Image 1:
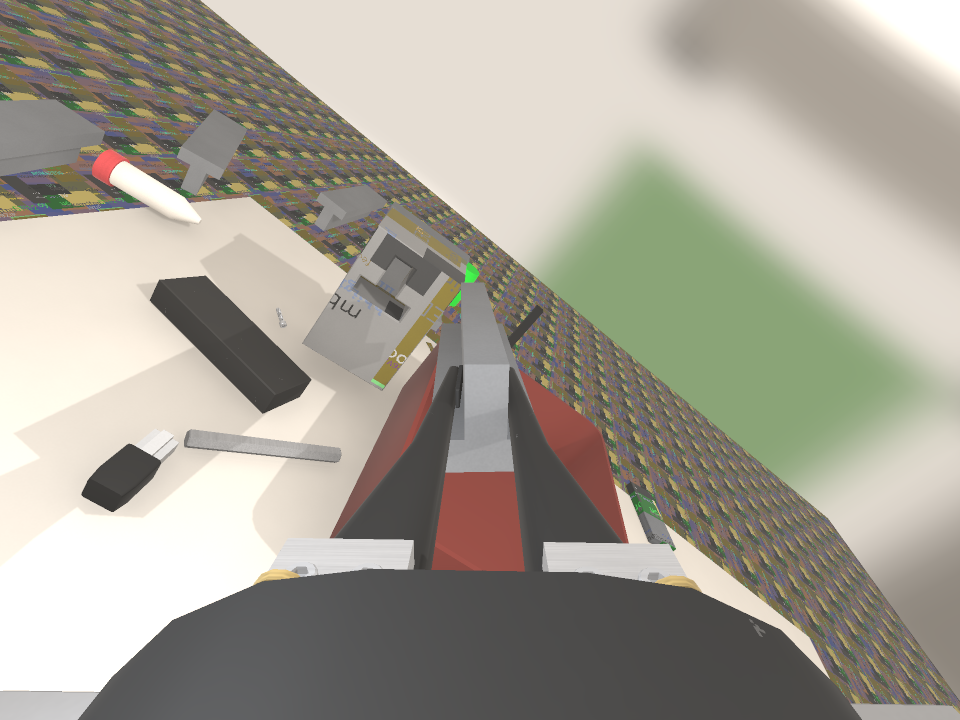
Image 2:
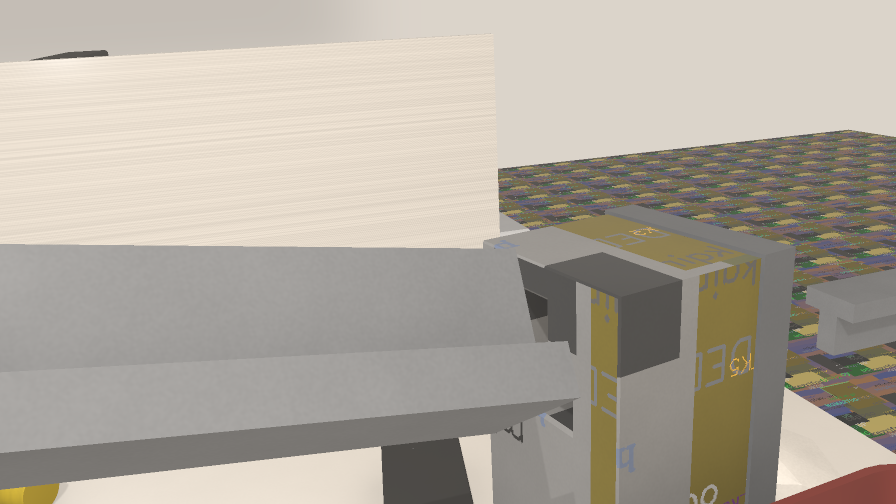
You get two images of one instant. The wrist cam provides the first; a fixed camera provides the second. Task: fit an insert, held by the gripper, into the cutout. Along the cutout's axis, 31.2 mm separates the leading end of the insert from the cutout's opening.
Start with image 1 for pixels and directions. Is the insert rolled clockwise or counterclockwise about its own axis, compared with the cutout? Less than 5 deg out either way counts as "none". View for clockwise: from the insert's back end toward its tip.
Counterclockwise

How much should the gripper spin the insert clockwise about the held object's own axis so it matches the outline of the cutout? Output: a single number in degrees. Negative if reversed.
+36

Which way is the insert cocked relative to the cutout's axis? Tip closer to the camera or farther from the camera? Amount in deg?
Farther, 11 deg

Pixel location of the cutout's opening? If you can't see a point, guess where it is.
(389, 285)

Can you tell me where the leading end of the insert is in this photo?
(472, 312)

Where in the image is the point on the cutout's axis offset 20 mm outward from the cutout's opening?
(383, 298)

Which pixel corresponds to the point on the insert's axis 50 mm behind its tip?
(475, 339)

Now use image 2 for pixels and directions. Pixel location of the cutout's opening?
(531, 352)

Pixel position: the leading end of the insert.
(517, 335)

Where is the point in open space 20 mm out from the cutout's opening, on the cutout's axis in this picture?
(466, 371)

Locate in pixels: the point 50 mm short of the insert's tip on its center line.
(256, 348)

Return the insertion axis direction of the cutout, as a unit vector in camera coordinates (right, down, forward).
[0.87, -0.18, 0.46]

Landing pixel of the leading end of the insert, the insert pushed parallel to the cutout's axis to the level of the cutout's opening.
(639, 301)

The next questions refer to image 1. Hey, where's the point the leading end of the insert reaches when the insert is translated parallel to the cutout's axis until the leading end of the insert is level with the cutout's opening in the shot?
(473, 290)
